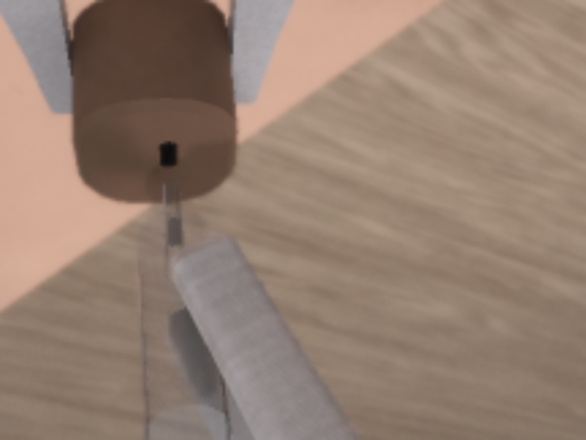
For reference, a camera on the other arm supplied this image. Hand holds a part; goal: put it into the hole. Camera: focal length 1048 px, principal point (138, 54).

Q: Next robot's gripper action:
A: Swing the part's back end 9 deg to the far side, pivoting on its leading end. Twist it 3 deg counterclockwise, as seen from its back end. Shift the part 5.0 mm to the near side. Then slide it straight in.
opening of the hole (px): (168, 154)
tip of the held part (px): (170, 193)
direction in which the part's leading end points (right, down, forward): [-0.04, -0.74, 0.67]
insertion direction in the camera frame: [-0.04, -0.84, 0.54]
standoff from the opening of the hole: 2.7 mm
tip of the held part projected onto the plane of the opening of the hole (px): (169, 173)
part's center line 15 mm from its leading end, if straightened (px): (177, 313)
